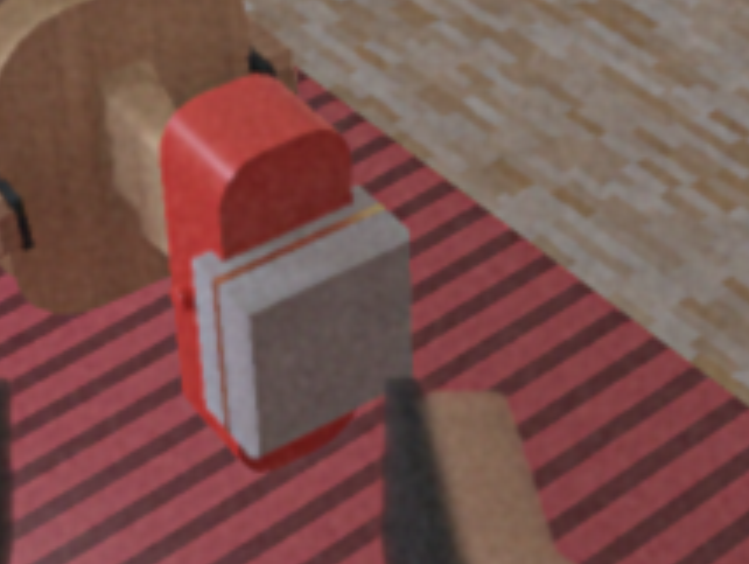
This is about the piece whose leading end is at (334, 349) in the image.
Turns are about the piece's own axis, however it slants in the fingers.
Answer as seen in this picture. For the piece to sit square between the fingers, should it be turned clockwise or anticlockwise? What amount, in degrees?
Anticlockwise, 5°
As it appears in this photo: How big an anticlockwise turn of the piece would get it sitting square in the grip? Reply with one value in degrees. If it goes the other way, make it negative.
5
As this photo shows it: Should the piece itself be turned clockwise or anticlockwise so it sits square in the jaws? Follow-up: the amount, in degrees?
Anticlockwise, 5°
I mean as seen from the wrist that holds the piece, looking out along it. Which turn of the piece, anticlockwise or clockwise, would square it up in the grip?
Clockwise
